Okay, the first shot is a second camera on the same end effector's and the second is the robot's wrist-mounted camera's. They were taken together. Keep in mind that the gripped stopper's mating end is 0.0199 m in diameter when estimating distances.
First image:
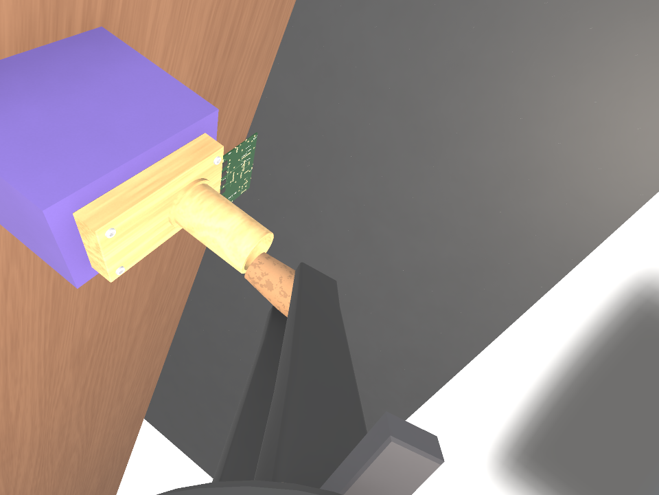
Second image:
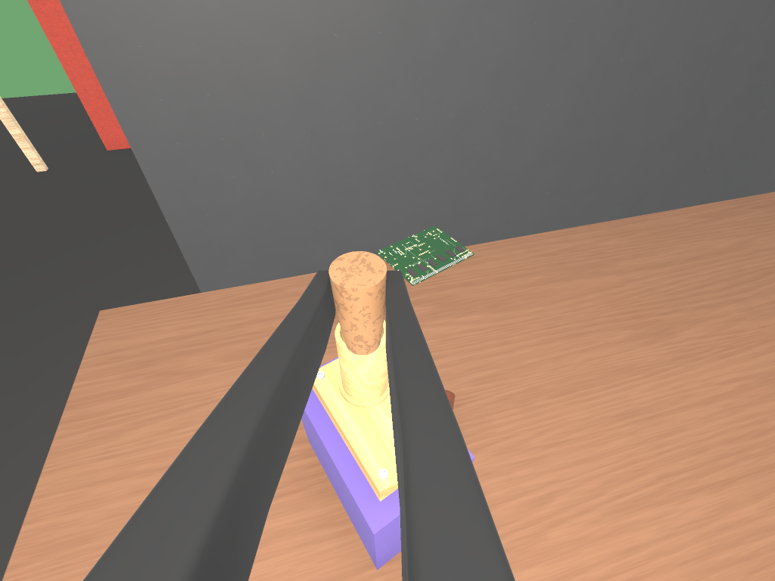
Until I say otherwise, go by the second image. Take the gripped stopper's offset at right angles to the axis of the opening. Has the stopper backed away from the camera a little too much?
No
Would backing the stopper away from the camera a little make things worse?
No
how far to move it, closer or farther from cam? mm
farther, 9.6 mm
